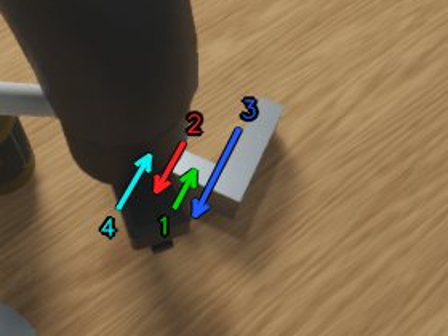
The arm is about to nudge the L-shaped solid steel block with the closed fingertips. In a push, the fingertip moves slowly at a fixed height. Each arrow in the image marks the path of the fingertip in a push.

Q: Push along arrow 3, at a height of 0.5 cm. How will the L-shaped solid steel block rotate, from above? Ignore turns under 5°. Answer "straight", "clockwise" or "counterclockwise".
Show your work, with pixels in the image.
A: The push goes from [238, 129] to [195, 215].
In the image, it goes mostly down.
The center of mass is at [220, 163]. Projected to the push's height, it's at [218, 170].
The push's line passes through the center of mass.
Pushing down, through the center of mass, slides it with almost no turn.
Answer: straight
